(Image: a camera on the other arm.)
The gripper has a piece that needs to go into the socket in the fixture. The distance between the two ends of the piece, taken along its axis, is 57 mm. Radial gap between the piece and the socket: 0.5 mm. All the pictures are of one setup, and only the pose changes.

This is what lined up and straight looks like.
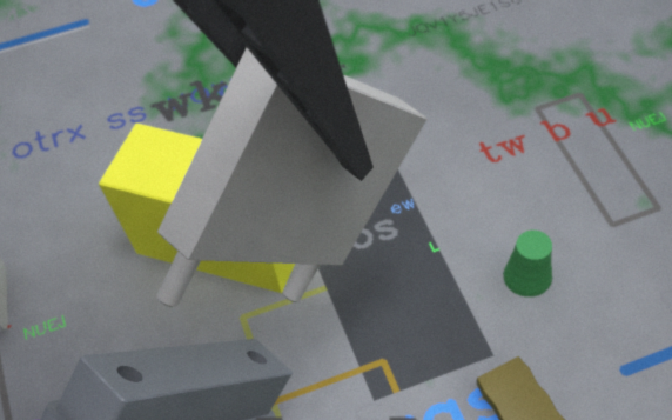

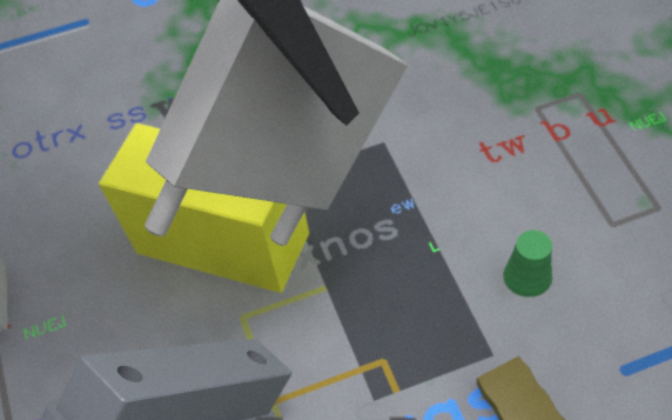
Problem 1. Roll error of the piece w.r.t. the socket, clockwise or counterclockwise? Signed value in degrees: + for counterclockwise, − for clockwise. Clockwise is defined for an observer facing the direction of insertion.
-1
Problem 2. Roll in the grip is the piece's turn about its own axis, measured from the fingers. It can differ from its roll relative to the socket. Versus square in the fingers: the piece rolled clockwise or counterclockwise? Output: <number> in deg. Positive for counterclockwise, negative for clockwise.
13
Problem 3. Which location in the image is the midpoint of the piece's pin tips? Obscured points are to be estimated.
[221, 237]

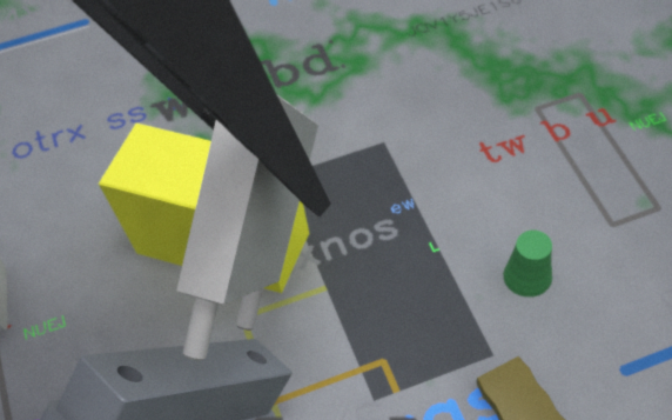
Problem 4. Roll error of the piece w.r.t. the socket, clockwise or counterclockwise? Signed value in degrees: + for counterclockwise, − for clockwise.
25
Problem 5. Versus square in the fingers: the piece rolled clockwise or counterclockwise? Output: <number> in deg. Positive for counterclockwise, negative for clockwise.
25
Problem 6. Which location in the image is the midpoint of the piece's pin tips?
[221, 341]
